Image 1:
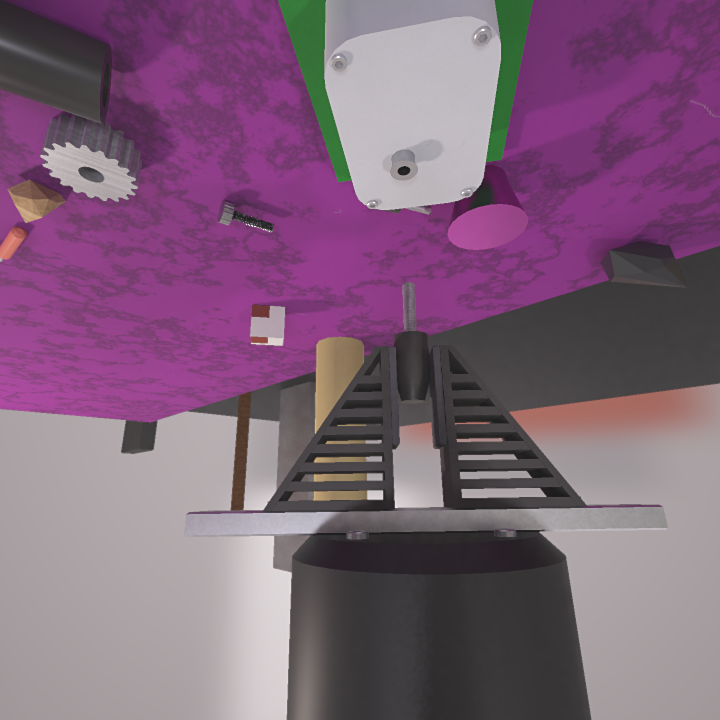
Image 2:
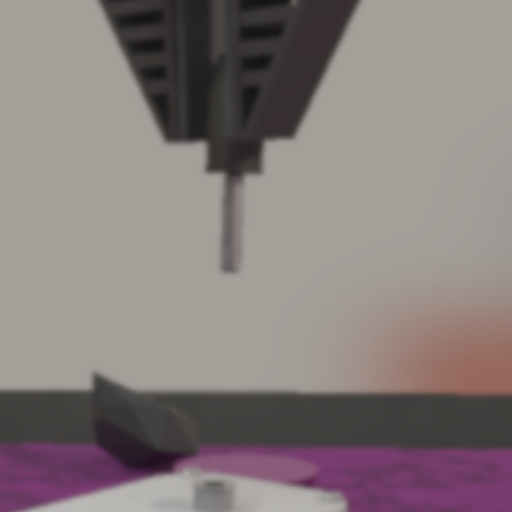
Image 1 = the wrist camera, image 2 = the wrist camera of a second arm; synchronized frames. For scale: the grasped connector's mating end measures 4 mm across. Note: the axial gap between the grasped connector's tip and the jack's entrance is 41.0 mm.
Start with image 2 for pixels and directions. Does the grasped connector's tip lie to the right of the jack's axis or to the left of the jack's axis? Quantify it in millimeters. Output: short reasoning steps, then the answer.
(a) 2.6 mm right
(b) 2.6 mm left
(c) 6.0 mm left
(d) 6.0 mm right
Leading end at (230, 272), jack at (214, 484)
Gap along the axis ≈ 41.0 mm
Pushed straight in, it lands at (227, 481)
Its miss has a component of 13.1 px right
Scale that way ≈ 4.98 px/mm
Offset = 13.1 / 4.98 = 2.6 mm
Answer: a

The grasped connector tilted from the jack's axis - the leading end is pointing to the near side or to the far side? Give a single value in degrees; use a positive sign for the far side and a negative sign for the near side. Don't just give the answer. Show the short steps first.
If it were straight, the grasped connector would be seen about 86° from end-on
It's seen about 87° from end-on
Its tail end leans 87 - 86 = 1° to the far side, so its leading end points to the near side
Answer: -1

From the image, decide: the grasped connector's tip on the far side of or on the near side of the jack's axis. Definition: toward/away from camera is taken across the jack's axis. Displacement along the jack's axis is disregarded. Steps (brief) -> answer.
Image 2: leading end at (230, 272), jack at (214, 484)
Image 1: leading end at (408, 283), jack at (403, 170)
Let g be the gap along the axis, d the offset away from image 2's camera, and s the offset to the right in image 2
s ≈ 2.6 mm
In image 2 it looks 40.5 mm out along the axis: 0.97 g + 0.22 d = 40.5
In image 1 it looks -0.3 mm across the axis (right is positive): 0.64 d - 0.77 s = -0.3
Solving: g = 41.1 mm, d = 2.7 mm
Answer: far side
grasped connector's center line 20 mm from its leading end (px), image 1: (410, 342)
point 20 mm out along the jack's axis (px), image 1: (406, 220)
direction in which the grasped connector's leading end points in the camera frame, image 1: [-0.01, -0.97, 0.26]
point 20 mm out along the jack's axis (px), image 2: (215, 384)
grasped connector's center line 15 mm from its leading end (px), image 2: (233, 190)
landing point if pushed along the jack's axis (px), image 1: (403, 178)

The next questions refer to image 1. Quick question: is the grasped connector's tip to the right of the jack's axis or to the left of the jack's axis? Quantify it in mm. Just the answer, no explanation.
0.3 mm left

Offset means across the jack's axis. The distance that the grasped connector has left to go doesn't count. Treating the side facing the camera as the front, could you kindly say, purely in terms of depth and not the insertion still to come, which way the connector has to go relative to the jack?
Toward the front
